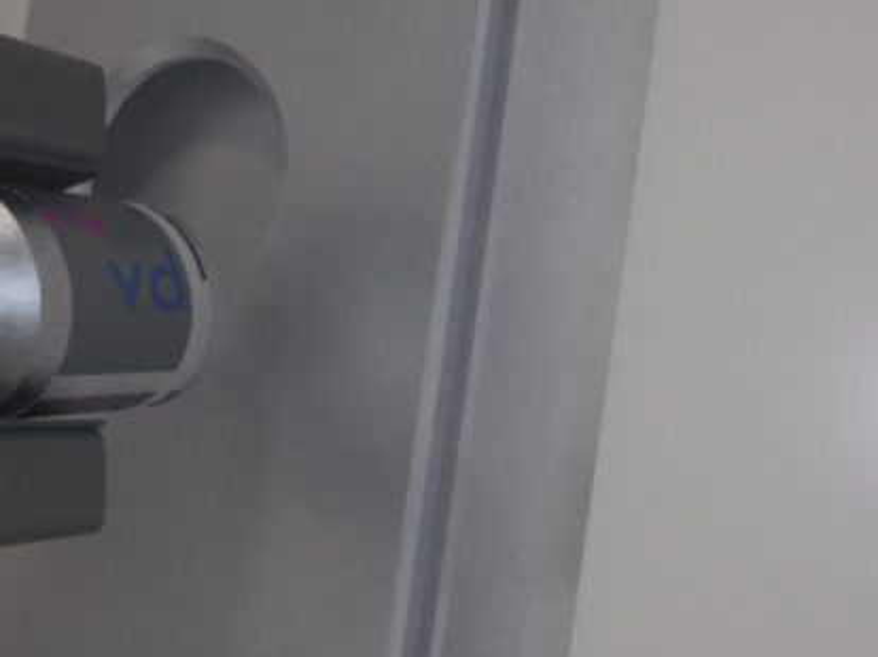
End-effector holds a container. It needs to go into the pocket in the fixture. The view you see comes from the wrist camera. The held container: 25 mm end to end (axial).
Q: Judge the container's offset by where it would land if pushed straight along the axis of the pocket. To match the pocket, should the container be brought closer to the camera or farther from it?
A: Farther
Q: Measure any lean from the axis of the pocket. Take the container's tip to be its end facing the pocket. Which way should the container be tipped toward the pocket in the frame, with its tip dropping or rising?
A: dropping
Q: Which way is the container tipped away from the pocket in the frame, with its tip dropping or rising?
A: rising
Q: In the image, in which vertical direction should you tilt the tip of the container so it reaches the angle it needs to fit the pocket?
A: Down
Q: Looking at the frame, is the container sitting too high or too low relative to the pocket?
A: Too low
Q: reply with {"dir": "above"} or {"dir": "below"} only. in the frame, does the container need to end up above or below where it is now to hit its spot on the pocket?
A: {"dir": "above"}
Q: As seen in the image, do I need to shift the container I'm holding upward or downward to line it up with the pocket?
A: upward
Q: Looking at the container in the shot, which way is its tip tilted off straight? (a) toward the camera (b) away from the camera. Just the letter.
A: b
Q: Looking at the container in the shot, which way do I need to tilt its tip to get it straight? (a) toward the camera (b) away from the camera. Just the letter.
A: a
